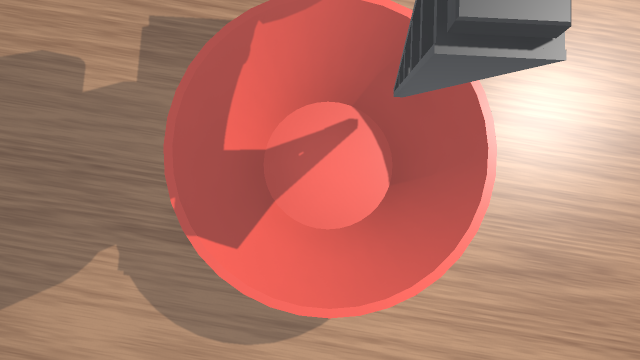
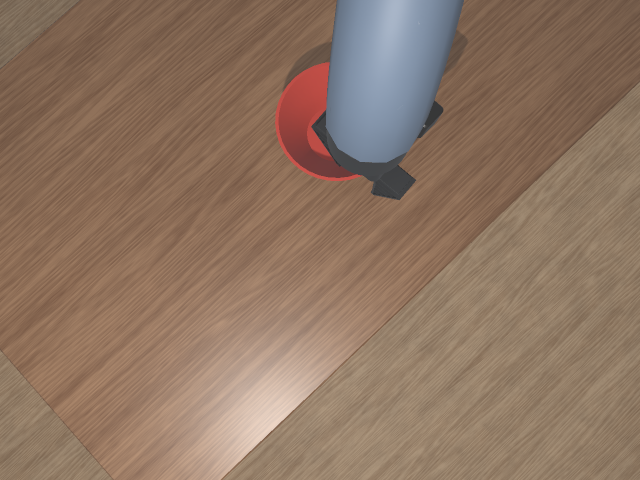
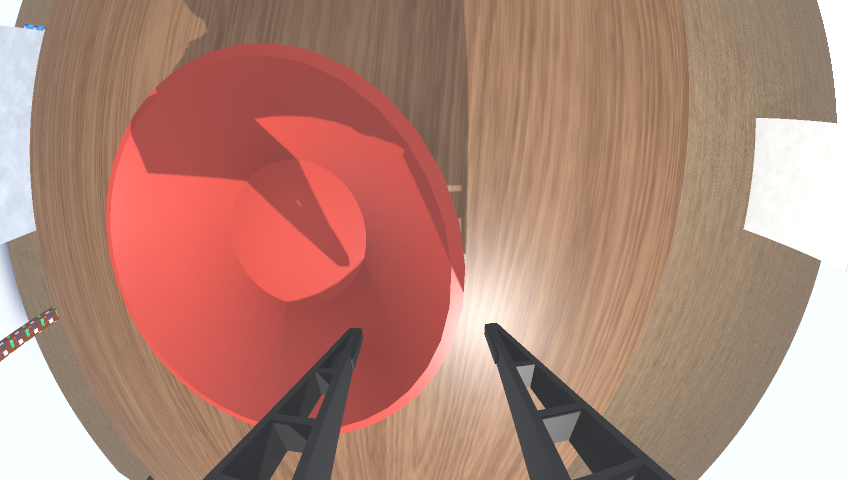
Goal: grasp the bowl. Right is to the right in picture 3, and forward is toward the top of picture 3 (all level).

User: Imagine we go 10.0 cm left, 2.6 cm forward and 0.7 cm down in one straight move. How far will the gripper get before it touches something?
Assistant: About 1.8 cm
